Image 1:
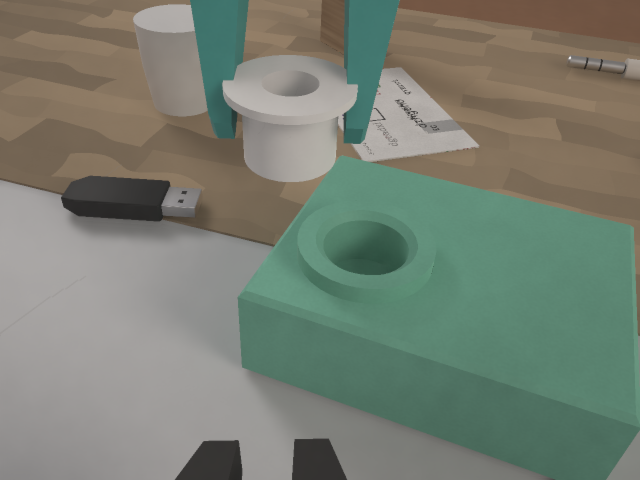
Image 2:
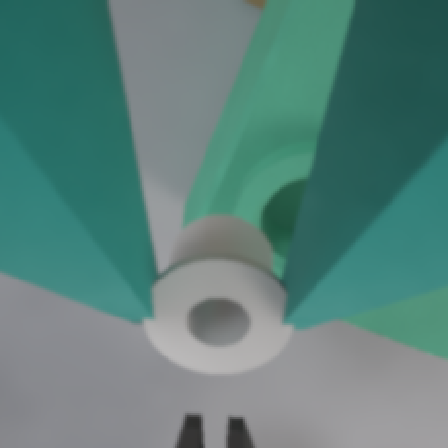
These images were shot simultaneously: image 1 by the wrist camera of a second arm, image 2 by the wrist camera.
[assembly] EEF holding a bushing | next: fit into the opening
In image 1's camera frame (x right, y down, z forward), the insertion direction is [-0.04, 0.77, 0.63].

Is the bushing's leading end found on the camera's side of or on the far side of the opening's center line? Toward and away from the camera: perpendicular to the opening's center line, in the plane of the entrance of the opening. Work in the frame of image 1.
far side
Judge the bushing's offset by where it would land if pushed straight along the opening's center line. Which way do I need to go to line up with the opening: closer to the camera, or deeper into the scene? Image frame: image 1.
Closer to the camera.
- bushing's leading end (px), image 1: (290, 155)
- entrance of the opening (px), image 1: (366, 240)
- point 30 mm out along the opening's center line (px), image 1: (379, 137)
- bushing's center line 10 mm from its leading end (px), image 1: (290, 118)
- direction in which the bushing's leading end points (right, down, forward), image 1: [-0.04, 0.76, 0.65]
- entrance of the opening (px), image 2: (306, 227)
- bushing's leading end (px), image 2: (221, 261)
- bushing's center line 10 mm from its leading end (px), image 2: (219, 292)
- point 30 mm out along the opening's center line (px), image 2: (314, 310)
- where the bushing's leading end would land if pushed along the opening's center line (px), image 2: (223, 204)
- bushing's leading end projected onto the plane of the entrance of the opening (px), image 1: (289, 225)
